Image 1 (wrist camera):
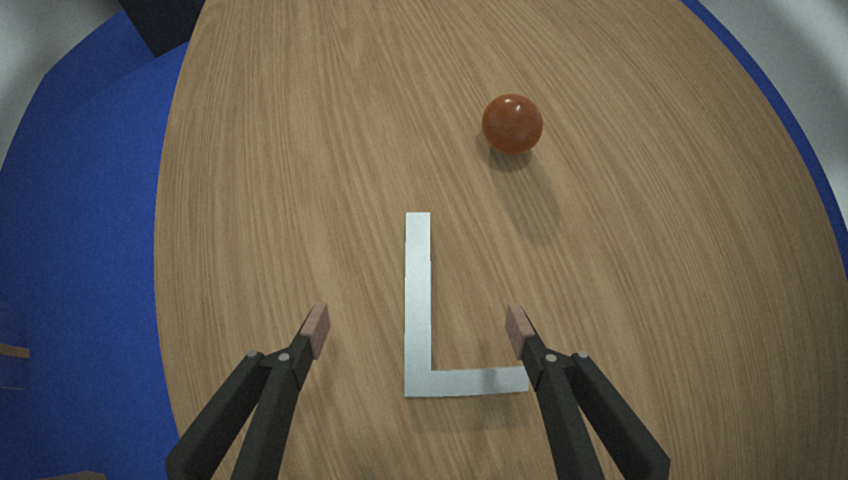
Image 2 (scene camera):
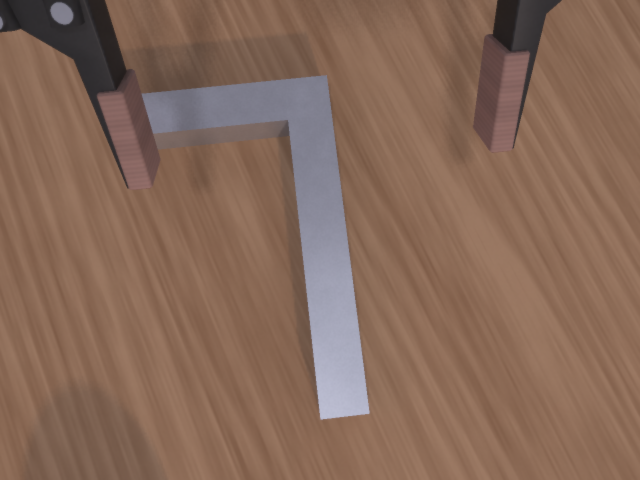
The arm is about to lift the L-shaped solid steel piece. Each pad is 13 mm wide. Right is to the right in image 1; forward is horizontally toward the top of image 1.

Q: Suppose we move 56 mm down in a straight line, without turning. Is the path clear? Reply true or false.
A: false
